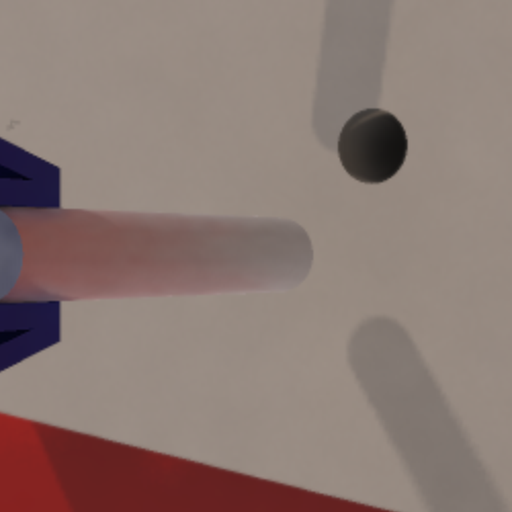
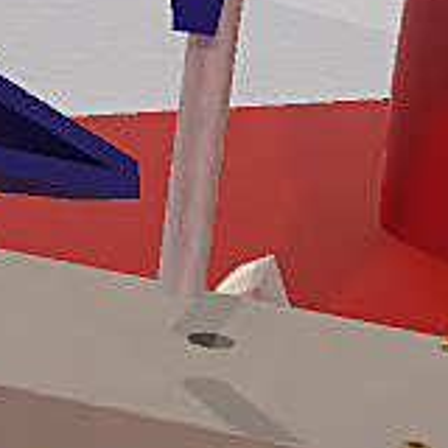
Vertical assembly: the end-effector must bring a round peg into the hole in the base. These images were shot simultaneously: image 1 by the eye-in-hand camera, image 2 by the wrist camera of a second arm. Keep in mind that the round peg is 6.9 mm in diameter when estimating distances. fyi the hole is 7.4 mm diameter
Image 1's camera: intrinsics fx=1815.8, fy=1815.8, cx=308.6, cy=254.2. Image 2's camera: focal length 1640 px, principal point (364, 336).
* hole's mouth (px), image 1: (372, 146)
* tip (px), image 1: (279, 254)
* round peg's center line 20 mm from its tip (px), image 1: (173, 254)
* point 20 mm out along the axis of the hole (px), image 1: (281, 133)
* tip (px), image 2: (180, 291)
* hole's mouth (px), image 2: (211, 340)
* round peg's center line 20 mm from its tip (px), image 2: (197, 157)
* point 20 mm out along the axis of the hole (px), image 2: (228, 215)
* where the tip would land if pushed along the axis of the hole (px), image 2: (171, 358)
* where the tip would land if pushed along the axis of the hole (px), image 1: (325, 254)
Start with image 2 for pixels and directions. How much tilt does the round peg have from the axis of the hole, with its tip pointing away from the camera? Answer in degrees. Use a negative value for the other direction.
0
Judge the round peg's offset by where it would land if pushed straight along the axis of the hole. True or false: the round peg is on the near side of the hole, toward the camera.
True
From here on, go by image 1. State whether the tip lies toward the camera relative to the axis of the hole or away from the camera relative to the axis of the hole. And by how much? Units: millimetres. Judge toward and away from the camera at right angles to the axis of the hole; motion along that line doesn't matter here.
4.2 mm away
